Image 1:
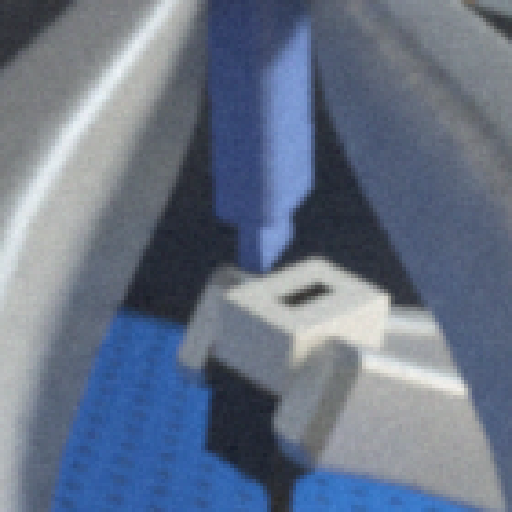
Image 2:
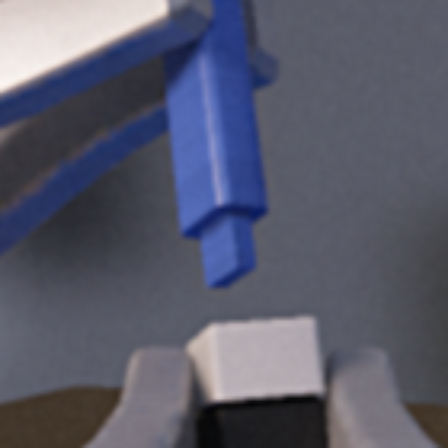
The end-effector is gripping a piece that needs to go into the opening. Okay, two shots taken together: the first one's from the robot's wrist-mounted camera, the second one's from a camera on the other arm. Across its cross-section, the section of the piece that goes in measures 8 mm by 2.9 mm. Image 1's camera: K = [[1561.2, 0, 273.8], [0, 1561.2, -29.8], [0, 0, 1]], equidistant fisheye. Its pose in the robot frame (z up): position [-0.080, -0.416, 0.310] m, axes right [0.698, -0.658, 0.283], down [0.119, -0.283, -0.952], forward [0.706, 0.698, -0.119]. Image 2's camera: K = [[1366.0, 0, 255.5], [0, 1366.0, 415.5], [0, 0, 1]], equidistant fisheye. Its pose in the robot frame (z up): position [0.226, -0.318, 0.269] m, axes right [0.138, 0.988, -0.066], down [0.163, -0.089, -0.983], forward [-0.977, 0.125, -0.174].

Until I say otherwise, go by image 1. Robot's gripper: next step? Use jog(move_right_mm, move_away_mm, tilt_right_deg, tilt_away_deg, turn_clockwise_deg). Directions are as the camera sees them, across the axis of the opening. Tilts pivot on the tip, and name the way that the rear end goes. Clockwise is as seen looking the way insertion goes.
jog(5.5, 6.4, 7, 7, 21)
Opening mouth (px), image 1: [306, 294]
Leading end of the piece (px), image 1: [265, 253]
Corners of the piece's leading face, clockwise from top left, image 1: [267, 234], [290, 239], [263, 273], [240, 268]
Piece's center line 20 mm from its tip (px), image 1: [261, 104]
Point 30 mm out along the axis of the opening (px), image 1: [337, 69]
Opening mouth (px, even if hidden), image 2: [249, 331]
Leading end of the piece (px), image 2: [231, 277]
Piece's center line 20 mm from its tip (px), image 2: [214, 137]
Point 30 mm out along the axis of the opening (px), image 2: [226, 95]
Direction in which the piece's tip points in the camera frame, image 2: [0.12, 0.97, -0.23]
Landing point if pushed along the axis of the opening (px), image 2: [237, 340]
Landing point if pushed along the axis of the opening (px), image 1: [257, 313]
